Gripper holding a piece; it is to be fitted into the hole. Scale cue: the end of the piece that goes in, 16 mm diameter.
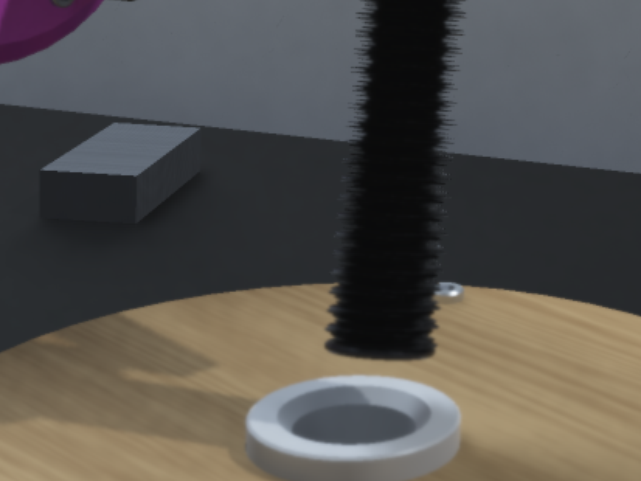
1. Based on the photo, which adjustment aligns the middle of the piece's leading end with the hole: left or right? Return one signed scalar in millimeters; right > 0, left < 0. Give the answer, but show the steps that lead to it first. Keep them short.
Tip at [379, 352], hole at [354, 413]
Gap along the axis ≈ 8.0 mm
Pushed straight in, it lands at [377, 408]
Its miss has a component of 23.0 px right
Scale that way ≈ 7.31 px/mm
Offset = 23.0 / 7.31 = 3.1 mm
So: -3.1

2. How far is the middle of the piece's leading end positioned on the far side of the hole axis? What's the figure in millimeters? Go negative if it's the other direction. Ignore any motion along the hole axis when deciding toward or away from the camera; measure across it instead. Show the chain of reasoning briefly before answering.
Tip at [379, 352], hole at [354, 413]
Gap along the axis ≈ 8.0 mm
Pushed straight in, it lands at [377, 408]
Its miss has a component of 5.5 px away from the camera
Scale that way ≈ 2.82 px/mm
Offset = 5.5 / 2.82 = 2.0 mm
So: +2.0

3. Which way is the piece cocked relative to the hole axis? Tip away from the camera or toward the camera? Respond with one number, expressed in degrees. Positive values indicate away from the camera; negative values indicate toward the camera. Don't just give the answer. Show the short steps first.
If it were straight, the piece would be seen about 70° from end-on
It's seen about 82° from end-on
Its tail end leans 82 - 70 = 12° away from the camera, so its tip points toward the camera
So: -12

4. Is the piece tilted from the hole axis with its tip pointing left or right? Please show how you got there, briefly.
Tip at [379, 352]
30 mm back along its center line: [400, 135]
If it were straight, that would be at [386, 141]
The difference has a component of 13.7 px right
At about 7.29 px/mm, that's 13.7 / 7.29 = 1.9 mm
Its tail end leans asin(1.9 / 30) = 4° that way, so its tip points left
So: left
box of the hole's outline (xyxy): [292, 390, 416, 438]
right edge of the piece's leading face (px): [432, 355]
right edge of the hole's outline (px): [416, 413]
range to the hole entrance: 26.0 cm
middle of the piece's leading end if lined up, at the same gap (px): [356, 357]
